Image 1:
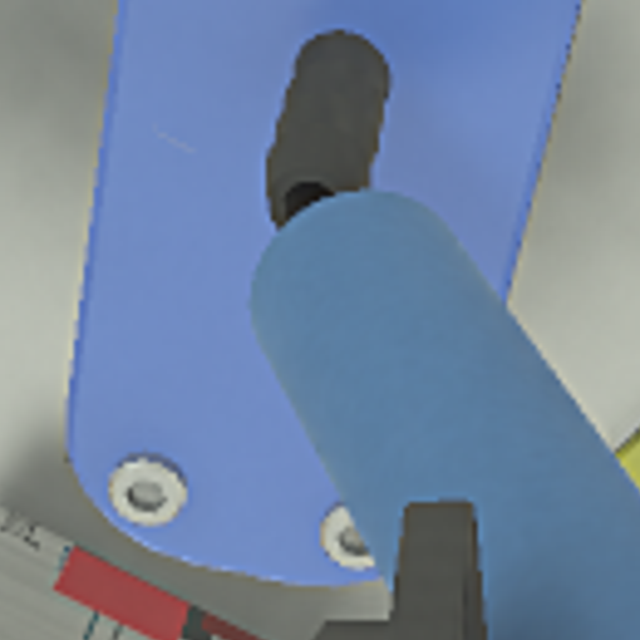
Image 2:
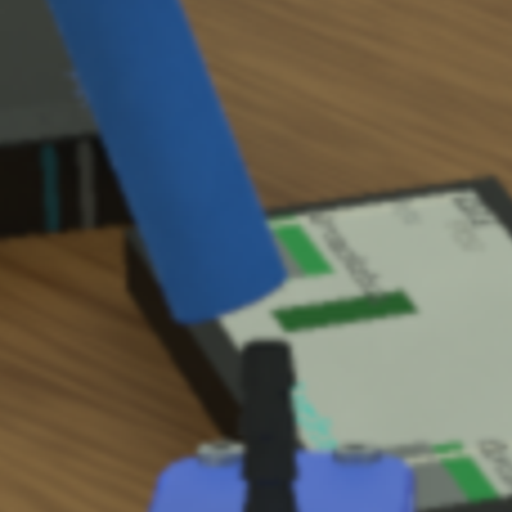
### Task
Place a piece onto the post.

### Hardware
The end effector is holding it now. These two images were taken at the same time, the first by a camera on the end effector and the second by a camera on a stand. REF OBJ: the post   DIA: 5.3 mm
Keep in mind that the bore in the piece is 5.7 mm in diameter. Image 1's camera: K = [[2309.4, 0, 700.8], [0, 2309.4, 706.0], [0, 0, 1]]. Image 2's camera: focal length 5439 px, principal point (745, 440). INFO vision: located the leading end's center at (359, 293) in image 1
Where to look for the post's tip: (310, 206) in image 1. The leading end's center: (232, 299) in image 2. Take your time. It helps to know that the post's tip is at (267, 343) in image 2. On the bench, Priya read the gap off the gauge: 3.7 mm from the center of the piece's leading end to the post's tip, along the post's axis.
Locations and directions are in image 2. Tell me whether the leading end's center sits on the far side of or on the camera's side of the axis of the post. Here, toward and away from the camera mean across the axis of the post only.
far side
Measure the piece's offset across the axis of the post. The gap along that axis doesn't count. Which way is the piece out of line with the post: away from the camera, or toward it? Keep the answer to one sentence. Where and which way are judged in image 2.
It is out of line away from the camera.
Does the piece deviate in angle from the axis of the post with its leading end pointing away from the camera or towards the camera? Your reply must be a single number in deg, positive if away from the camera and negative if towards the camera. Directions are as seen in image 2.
4
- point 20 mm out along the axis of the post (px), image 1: (261, 408)
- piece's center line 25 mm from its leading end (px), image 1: (525, 560)
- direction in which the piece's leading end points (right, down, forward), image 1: [-0.38, -0.56, 0.74]
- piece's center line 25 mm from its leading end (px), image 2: (130, 41)
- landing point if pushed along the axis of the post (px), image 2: (233, 339)
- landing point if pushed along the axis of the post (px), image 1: (365, 260)
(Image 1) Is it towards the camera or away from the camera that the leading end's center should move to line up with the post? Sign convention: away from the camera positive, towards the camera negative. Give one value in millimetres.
-2.1
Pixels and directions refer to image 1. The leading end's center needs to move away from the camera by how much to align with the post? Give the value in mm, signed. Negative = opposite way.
-2.1
